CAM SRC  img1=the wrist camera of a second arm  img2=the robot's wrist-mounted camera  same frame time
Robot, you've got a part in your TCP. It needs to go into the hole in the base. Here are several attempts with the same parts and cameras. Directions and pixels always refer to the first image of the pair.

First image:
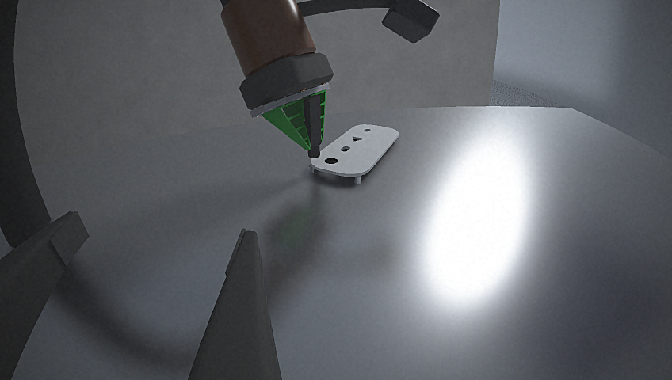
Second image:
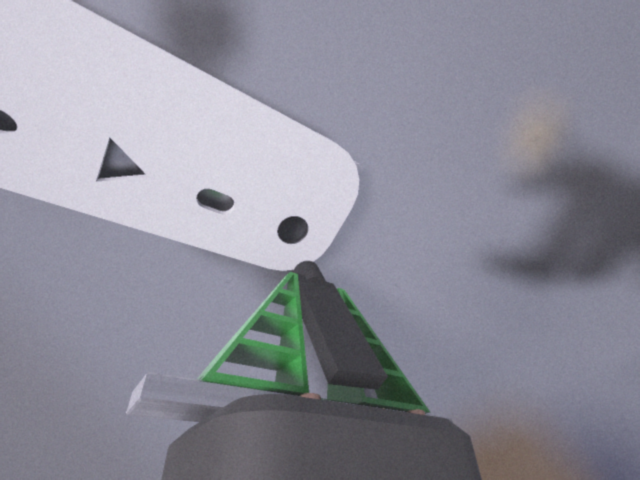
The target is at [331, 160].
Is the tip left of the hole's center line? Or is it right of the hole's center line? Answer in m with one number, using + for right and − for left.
-0.0156
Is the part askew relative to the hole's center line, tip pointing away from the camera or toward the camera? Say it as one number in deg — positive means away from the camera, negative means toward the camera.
2.1
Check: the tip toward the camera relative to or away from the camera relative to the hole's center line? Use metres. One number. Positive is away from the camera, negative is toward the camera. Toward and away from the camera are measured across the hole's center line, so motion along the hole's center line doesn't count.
-0.0033
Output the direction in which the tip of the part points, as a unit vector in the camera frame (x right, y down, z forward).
[0.00, 0.84, 0.54]

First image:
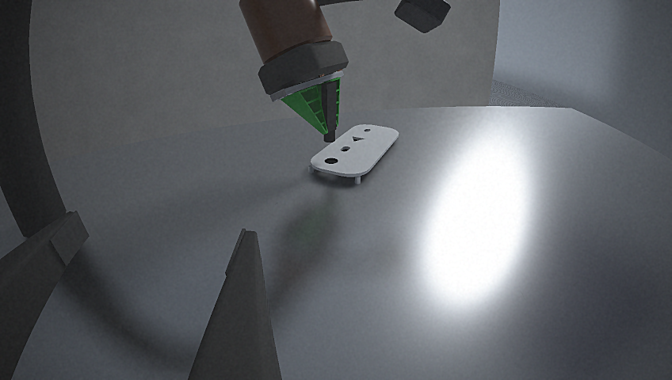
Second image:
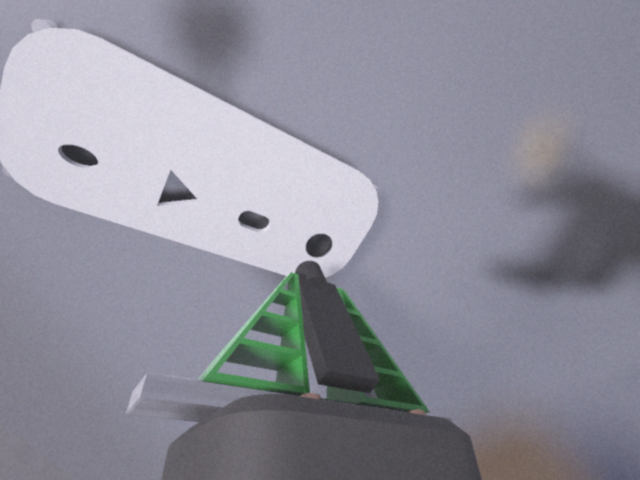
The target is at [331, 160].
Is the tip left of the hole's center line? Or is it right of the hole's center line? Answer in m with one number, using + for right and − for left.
-0.0014
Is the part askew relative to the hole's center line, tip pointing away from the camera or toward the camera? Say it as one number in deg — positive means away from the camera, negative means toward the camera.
-0.5
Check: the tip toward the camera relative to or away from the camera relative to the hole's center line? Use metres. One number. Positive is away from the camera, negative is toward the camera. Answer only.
0.0090
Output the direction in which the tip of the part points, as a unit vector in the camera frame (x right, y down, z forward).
[0.00, 0.86, 0.50]

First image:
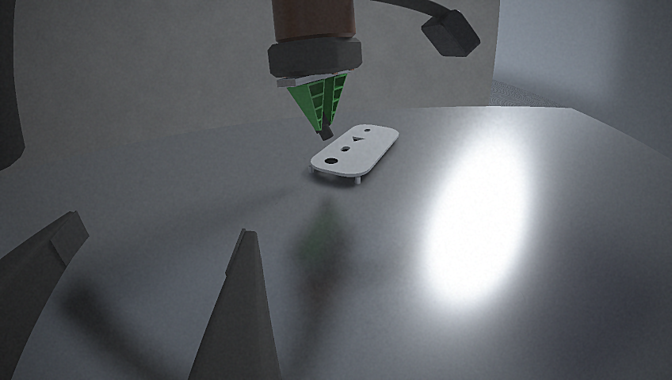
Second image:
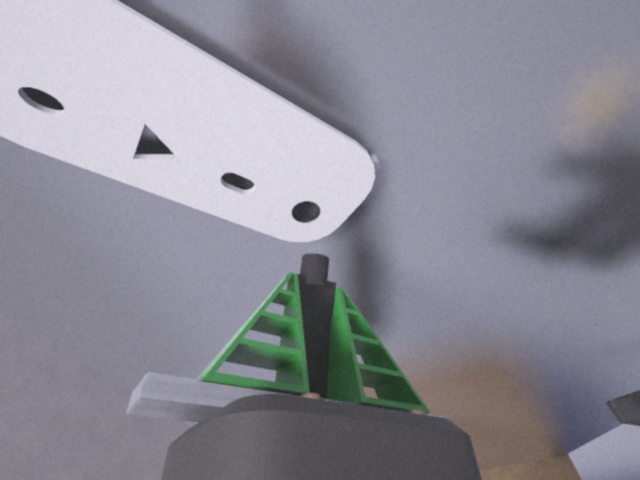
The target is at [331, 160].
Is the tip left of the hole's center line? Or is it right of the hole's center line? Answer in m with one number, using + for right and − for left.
-0.0025
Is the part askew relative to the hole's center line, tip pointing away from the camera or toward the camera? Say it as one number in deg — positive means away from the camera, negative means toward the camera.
-9.5
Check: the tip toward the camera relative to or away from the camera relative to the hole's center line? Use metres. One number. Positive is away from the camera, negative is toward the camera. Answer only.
-0.0019
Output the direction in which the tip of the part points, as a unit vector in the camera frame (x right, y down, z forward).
[0.44, 0.83, 0.33]

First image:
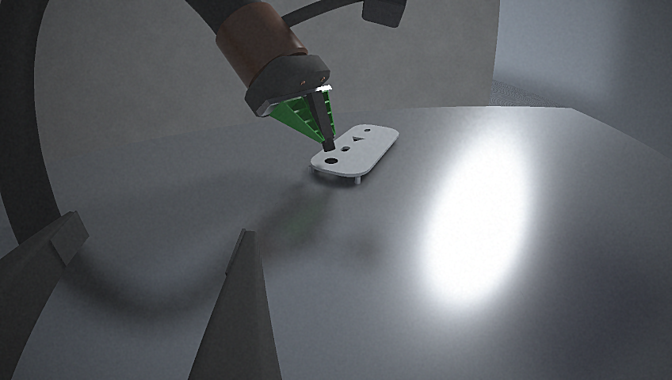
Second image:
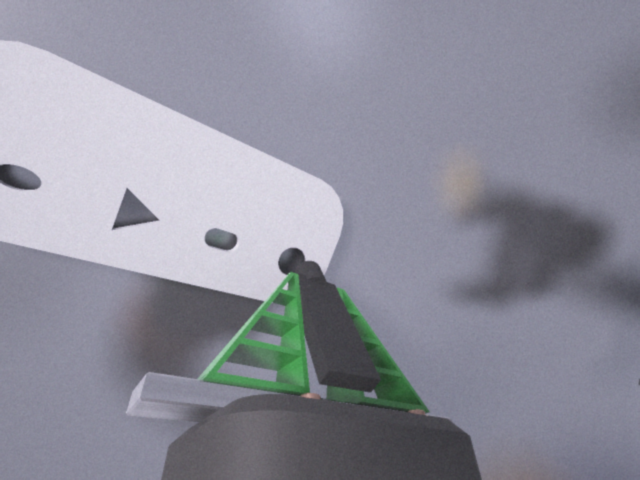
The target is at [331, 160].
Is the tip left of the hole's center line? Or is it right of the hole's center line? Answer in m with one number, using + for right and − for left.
-0.0011
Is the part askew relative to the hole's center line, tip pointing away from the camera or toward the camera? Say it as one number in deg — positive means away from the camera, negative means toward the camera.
-12.6
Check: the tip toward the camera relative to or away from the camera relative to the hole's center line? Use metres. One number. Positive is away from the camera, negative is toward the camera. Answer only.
-0.0019
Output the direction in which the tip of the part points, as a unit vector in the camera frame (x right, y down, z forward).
[0.25, 0.92, 0.31]

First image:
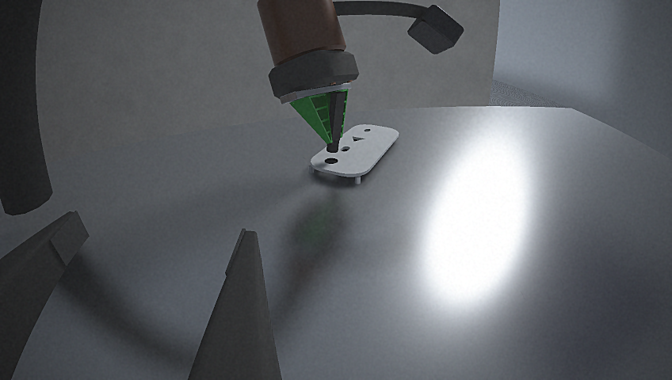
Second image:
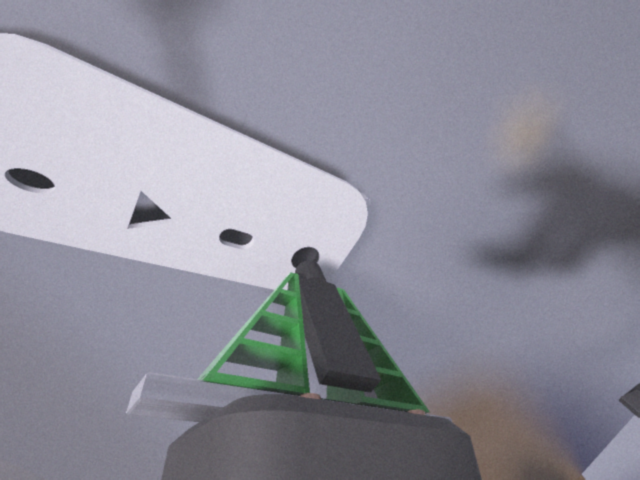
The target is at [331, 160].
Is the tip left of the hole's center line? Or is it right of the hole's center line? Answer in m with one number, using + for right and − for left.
0.0010
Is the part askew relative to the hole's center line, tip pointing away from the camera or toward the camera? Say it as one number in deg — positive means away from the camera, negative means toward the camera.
-3.8
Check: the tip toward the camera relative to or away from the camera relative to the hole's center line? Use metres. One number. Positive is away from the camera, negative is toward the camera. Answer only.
0.0019
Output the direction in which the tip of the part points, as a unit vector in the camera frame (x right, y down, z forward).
[-0.10, 0.89, 0.45]

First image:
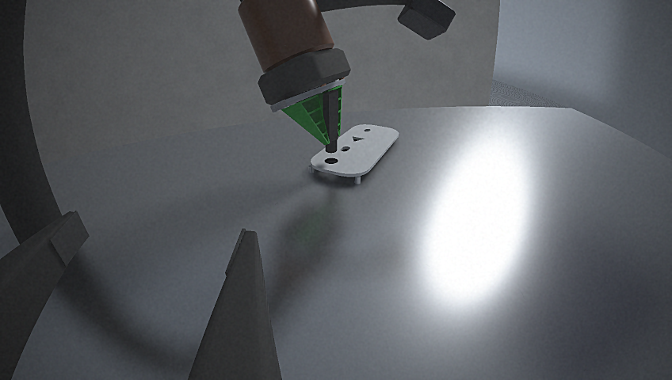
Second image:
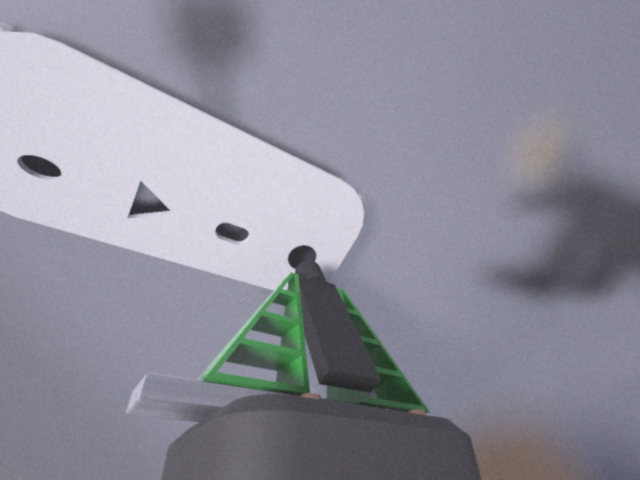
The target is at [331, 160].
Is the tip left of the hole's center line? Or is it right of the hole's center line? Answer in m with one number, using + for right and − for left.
0.0000
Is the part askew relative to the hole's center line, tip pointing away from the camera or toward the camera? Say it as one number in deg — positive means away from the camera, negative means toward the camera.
0.0
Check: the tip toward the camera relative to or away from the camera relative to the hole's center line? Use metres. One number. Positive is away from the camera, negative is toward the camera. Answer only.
0.0000
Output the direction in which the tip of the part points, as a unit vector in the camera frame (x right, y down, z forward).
[0.00, 0.86, 0.51]
